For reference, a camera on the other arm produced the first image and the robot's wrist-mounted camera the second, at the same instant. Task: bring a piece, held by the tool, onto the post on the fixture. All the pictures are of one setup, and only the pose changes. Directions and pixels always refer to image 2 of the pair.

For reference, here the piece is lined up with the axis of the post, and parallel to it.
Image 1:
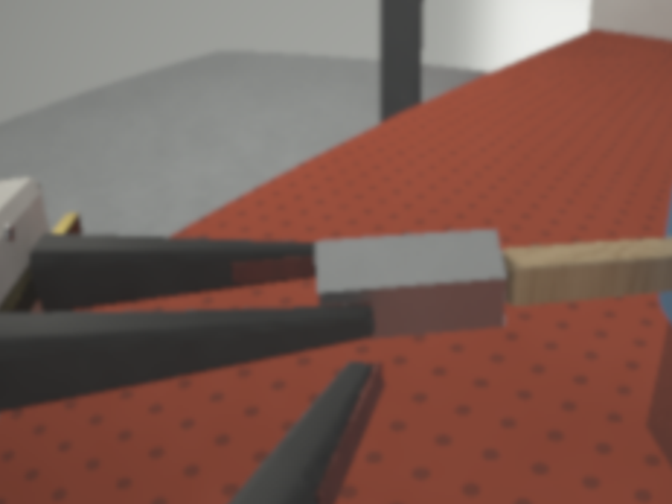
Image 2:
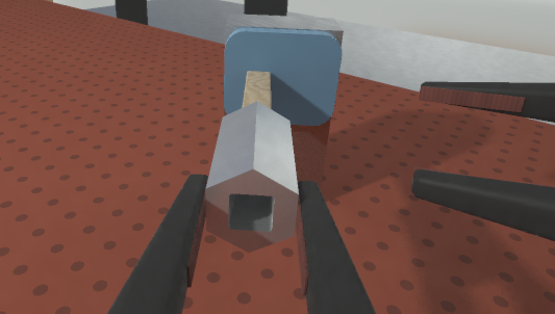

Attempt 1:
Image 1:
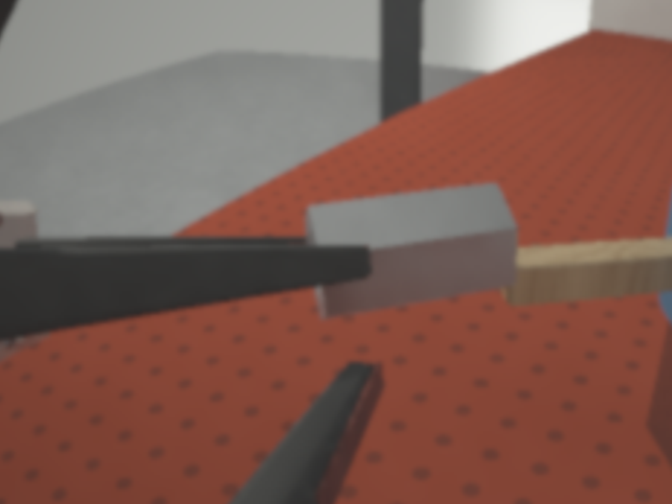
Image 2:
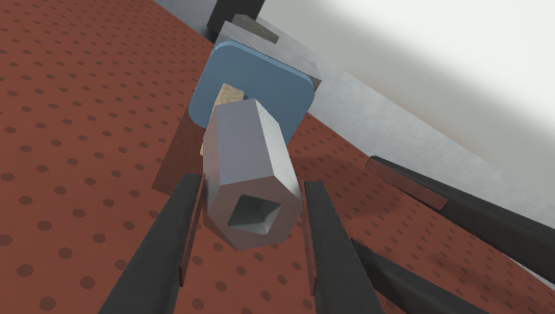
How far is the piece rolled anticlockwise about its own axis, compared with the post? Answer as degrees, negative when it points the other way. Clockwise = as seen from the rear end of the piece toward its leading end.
4
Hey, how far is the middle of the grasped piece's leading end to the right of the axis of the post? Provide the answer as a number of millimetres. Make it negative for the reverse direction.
7.8
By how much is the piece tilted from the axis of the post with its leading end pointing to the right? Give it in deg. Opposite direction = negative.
-9
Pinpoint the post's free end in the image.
(217, 150)
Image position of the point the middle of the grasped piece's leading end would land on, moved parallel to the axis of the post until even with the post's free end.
(241, 126)
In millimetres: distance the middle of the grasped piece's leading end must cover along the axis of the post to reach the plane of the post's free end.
3.2 mm

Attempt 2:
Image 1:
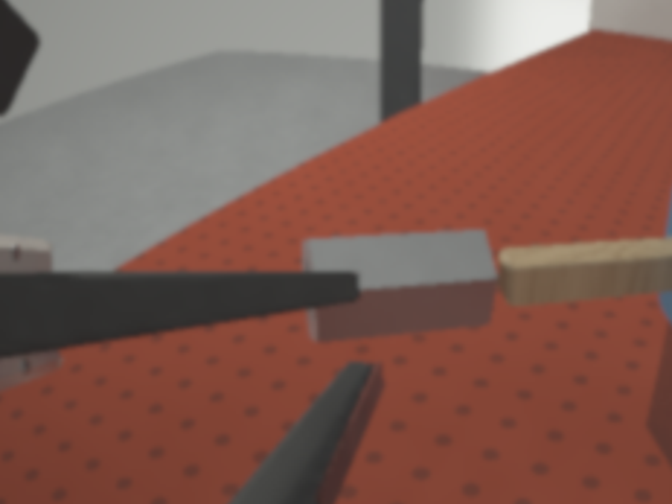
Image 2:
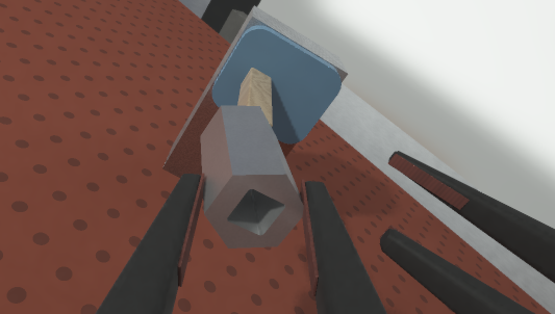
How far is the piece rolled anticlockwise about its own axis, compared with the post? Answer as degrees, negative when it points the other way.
-3
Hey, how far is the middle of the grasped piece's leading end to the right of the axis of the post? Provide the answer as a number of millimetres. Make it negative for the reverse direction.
-5.5
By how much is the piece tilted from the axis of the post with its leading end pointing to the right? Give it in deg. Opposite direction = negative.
-10
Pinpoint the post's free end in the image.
(252, 131)
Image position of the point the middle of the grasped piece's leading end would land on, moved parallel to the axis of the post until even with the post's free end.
(239, 128)
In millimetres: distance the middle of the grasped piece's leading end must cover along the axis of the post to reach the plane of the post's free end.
6.0 mm

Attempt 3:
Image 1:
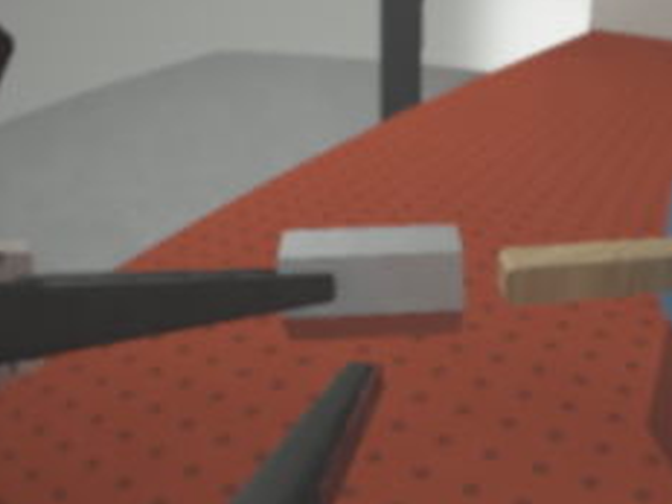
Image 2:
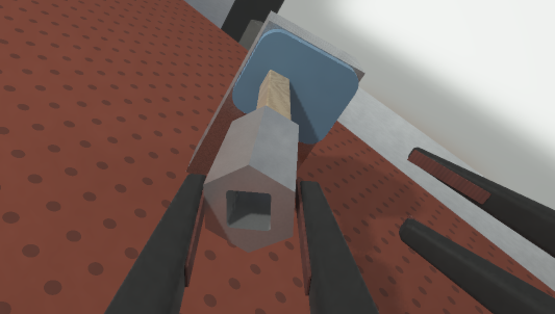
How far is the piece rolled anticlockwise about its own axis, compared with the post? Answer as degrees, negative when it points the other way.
28
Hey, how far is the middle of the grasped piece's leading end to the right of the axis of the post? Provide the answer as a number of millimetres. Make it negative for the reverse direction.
-2.5
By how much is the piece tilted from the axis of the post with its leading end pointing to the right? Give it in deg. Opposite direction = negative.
3
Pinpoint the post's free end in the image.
(271, 128)
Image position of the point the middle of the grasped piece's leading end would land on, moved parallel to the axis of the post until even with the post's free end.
(266, 127)
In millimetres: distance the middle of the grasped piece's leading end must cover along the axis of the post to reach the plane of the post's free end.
12.2 mm

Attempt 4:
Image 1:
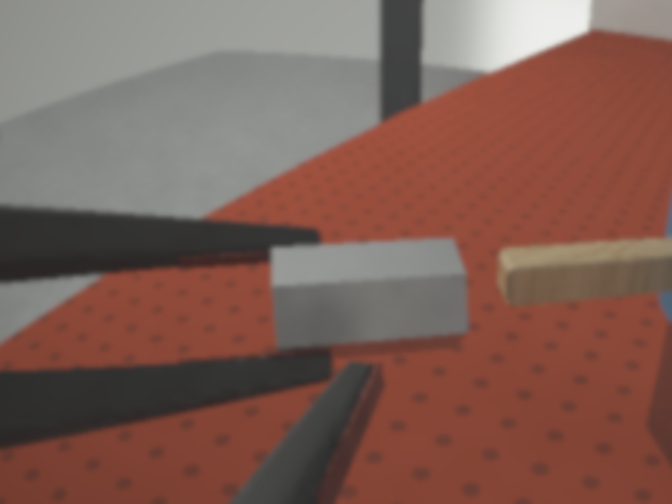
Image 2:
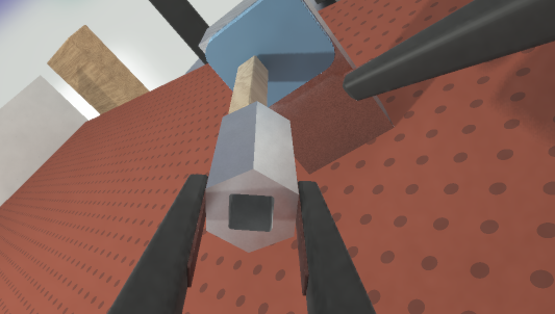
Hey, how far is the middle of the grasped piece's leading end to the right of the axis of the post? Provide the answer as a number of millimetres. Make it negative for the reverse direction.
4.2
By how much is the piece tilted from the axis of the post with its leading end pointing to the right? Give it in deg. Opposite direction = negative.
-1
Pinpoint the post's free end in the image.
(246, 121)
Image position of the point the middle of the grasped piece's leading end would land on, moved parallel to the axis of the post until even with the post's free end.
(256, 118)
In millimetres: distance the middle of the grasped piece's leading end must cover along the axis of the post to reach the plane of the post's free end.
14.5 mm
